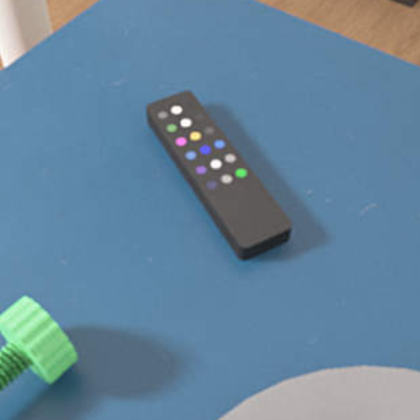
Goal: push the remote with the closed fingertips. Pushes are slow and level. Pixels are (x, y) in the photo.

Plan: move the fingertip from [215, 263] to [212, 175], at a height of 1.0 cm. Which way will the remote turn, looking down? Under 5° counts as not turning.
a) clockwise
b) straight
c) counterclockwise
c
